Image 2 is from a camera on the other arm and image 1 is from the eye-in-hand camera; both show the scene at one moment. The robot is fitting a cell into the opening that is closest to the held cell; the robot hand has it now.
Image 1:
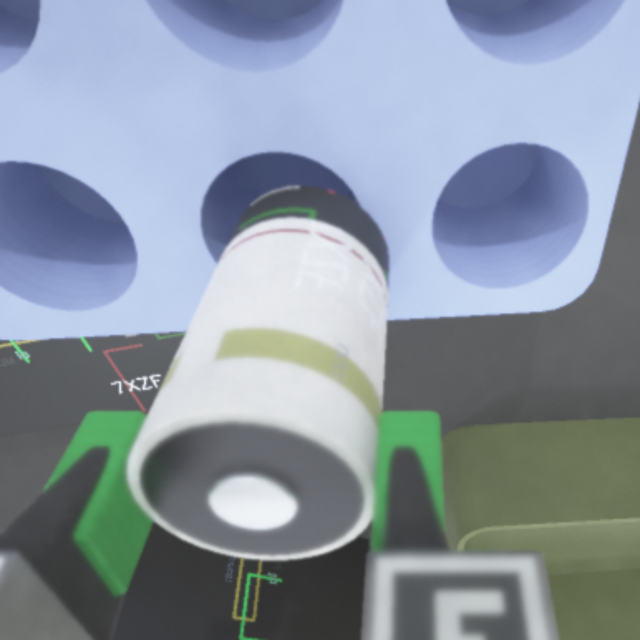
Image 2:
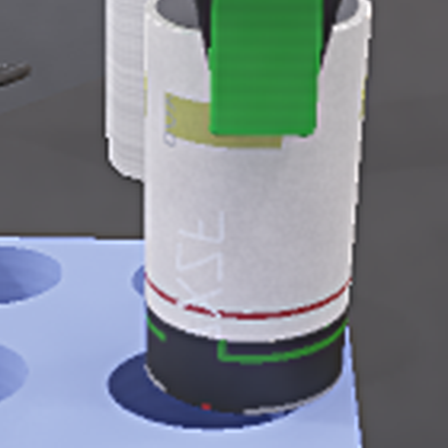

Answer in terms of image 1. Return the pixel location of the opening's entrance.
(285, 232)
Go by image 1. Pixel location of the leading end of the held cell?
(312, 259)
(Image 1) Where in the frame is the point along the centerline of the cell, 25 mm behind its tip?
(294, 332)
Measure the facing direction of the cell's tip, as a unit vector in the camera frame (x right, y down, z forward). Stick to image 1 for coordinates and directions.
[0.00, -0.67, 0.74]
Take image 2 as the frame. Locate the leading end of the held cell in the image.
(243, 364)
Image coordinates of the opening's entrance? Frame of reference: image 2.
(208, 383)
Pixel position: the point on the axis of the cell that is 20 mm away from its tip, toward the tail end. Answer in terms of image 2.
(247, 256)
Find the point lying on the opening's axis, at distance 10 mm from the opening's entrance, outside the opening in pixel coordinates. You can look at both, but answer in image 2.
(209, 328)
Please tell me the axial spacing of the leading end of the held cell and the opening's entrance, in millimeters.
1.5
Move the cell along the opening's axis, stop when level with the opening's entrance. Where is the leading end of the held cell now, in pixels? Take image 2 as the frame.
(243, 372)
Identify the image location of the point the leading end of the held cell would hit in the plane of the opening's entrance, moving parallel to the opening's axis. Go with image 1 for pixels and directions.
(312, 255)
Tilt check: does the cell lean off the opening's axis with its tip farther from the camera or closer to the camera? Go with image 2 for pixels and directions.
farther
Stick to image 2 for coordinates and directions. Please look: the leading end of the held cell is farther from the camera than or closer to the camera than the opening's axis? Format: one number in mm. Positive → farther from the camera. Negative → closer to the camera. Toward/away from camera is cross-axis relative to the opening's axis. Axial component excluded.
4.9
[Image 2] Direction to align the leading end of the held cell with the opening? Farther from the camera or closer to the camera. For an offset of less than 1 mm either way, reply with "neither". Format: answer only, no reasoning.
closer
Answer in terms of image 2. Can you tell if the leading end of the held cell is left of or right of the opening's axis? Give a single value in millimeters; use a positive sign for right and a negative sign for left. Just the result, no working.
5.8
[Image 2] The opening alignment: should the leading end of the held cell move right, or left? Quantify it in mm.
5.8 mm left
